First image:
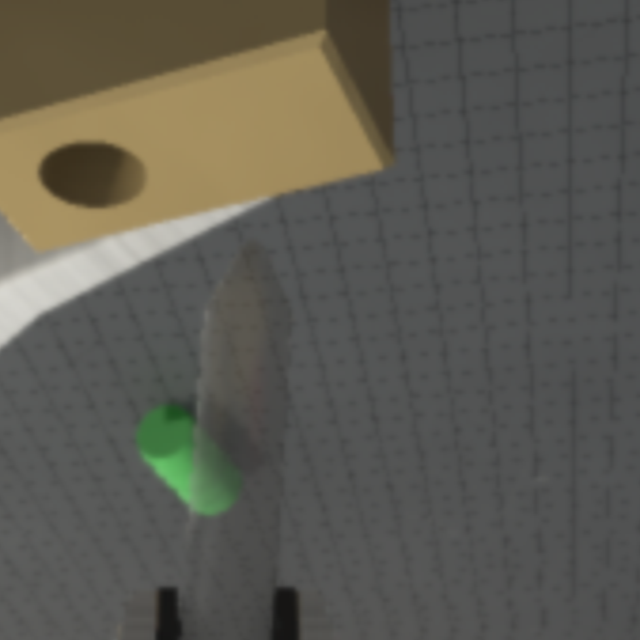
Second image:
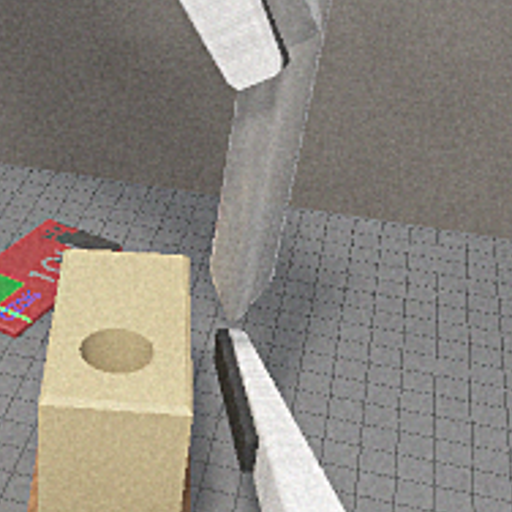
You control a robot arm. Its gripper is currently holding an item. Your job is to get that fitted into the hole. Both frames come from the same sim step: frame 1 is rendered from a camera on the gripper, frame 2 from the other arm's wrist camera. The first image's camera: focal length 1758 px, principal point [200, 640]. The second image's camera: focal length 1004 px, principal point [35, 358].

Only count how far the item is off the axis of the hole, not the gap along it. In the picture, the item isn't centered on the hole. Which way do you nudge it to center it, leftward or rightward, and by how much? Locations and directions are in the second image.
Leftward, 19.6 mm
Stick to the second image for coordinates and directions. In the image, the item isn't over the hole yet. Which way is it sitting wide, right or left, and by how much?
Right, 19.6 mm
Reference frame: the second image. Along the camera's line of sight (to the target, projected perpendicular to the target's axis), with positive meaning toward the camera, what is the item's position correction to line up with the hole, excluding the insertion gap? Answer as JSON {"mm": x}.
{"mm": 13.7}
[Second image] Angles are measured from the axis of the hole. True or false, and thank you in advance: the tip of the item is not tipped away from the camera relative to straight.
False
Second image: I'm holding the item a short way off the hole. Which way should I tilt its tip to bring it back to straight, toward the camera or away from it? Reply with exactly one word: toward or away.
toward
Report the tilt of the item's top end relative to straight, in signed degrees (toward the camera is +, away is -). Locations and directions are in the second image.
+4°
